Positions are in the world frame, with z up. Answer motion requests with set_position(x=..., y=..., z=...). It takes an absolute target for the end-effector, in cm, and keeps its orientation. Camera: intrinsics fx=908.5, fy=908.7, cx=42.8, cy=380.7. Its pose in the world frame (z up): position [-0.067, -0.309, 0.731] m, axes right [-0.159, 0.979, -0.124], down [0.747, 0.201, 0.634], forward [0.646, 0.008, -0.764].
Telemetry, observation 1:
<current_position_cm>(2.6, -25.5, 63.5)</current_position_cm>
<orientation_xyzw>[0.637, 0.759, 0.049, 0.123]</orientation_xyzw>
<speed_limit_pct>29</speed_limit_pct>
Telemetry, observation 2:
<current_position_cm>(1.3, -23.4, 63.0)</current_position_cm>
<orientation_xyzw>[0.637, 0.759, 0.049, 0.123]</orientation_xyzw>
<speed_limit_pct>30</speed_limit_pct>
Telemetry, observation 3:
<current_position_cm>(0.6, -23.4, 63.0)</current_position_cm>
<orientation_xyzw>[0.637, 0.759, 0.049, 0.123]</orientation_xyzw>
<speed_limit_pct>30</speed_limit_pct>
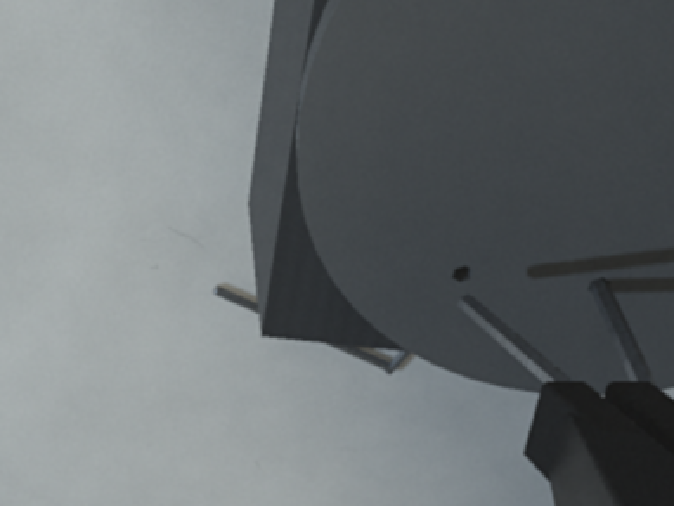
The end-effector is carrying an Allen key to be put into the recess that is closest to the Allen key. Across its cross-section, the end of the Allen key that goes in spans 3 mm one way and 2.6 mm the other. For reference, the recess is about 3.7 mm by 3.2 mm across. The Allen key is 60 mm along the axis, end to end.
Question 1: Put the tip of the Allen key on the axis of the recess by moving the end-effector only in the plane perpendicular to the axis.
set_position(x=0.6, y=-23.3, z=63.0)

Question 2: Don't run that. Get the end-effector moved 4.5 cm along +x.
set_position(x=5.1, y=-23.4, z=63.0)

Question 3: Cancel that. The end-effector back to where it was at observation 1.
set_position(x=2.6, y=-25.5, z=63.5)
